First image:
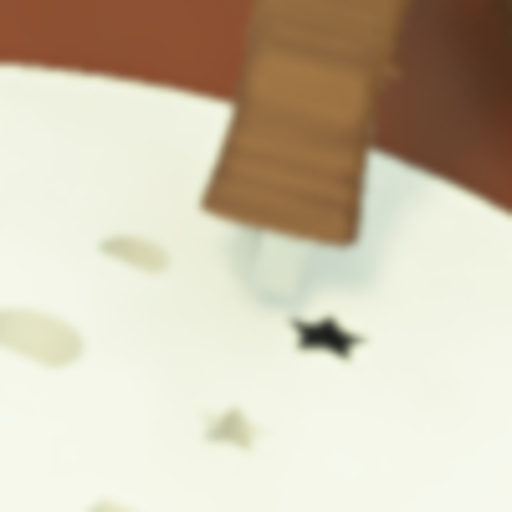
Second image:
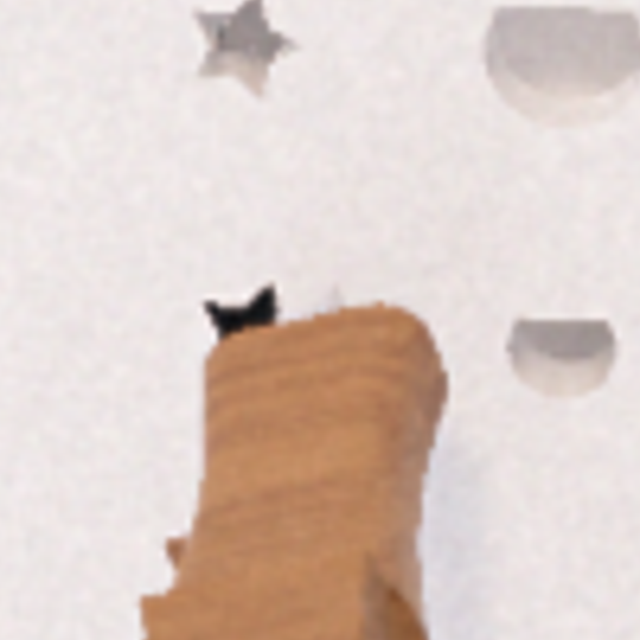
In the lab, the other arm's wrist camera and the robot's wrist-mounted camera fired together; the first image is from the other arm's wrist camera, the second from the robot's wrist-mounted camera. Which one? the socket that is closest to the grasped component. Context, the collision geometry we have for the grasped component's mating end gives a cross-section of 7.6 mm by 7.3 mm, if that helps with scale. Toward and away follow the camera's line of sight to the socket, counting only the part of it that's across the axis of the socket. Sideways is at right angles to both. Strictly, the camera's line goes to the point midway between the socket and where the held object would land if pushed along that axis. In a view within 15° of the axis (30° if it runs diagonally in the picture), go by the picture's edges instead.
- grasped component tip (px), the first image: (265, 284)
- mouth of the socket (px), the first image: (326, 336)
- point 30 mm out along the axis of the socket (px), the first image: (392, 82)
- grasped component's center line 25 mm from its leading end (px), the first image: (318, 53)
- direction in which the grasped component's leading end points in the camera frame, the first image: [-0.23, 0.95, 0.21]
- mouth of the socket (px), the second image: (254, 338)
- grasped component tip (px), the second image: (332, 325)
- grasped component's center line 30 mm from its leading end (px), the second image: (298, 592)
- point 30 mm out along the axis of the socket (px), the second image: (165, 522)
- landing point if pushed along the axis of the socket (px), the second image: (343, 300)
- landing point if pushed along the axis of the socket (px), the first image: (255, 324)
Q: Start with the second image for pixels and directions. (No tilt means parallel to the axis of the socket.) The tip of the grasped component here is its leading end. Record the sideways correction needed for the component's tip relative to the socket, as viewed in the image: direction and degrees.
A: Right, 9°
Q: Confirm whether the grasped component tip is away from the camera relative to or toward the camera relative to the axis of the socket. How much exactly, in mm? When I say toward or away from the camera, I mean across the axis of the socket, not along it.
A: toward, 5.7 mm
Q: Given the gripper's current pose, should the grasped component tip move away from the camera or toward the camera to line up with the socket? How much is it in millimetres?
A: away, 5.7 mm
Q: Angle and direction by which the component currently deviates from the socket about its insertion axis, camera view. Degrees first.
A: 15° counterclockwise
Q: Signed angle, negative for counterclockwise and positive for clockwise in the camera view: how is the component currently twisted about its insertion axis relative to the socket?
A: -15°
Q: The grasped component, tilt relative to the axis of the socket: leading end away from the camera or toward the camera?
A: toward
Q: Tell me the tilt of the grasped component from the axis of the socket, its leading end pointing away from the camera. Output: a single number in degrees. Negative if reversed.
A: -8
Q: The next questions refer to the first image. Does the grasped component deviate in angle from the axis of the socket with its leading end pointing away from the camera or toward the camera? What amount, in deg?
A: toward, 11°
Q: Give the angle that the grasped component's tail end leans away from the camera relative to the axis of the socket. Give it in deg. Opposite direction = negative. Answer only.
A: 11
